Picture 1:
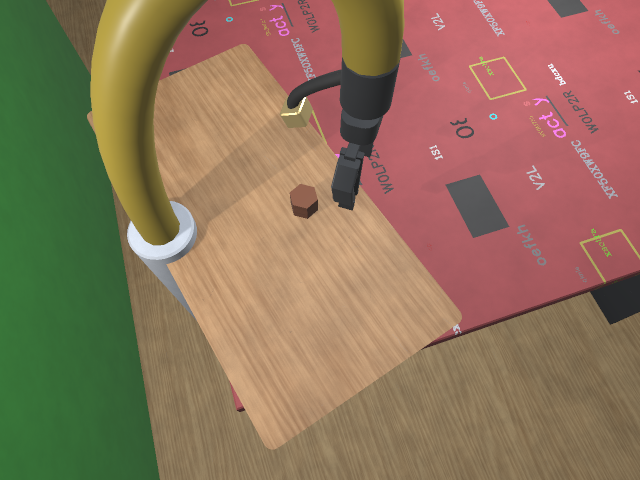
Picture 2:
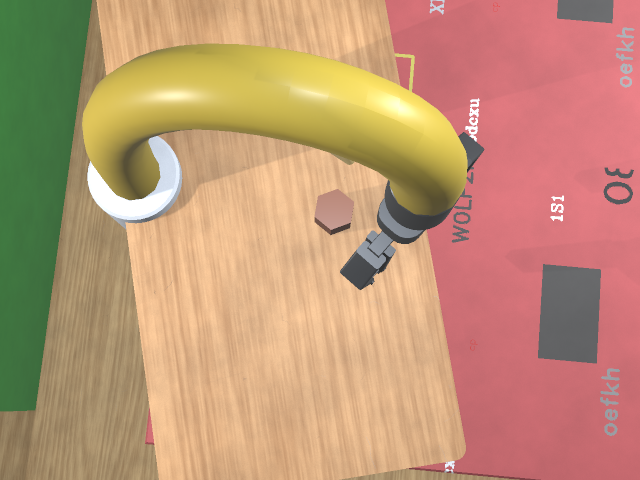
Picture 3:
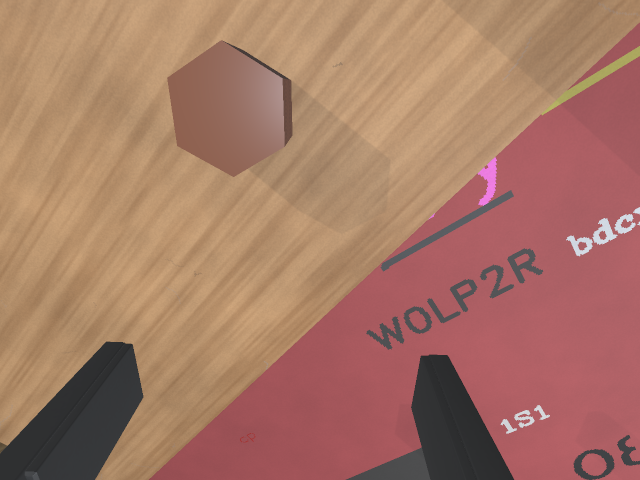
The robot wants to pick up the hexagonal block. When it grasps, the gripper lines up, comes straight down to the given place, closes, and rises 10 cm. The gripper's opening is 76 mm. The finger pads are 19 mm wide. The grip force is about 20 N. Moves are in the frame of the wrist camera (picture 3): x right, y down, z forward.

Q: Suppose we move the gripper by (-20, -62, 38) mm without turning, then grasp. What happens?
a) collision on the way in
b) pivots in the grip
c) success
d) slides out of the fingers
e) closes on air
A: d

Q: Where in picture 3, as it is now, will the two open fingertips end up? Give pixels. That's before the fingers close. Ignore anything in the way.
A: (136, 172) and (335, 180)
